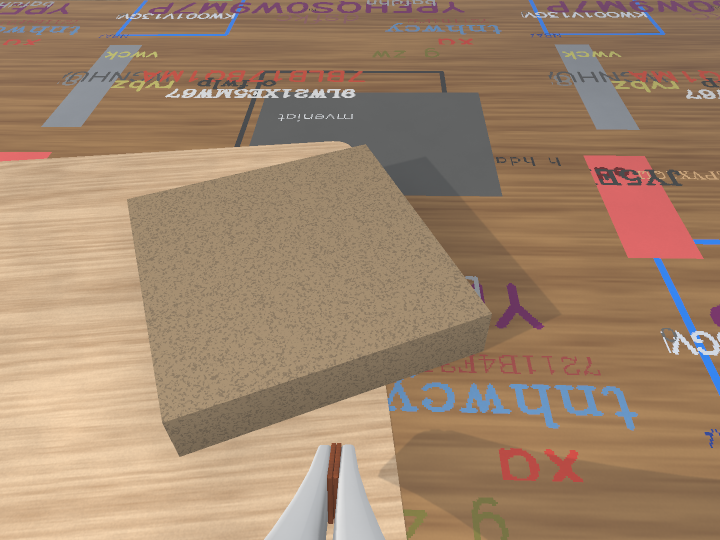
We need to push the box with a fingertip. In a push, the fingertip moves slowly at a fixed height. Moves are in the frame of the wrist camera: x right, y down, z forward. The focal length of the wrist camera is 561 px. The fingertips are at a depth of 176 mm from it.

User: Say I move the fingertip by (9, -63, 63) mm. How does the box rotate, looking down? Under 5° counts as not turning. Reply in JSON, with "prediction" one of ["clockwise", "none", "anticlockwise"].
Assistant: {"prediction": "anticlockwise"}

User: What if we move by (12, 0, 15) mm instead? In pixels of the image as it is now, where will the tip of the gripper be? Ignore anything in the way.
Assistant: (373, 448)

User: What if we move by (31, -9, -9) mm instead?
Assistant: (438, 444)

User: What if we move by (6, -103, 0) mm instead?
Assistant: (355, 133)

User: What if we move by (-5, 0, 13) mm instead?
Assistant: (323, 450)

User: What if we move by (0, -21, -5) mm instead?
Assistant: (336, 399)

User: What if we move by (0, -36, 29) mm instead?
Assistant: (340, 338)

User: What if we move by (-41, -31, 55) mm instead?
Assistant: (242, 341)
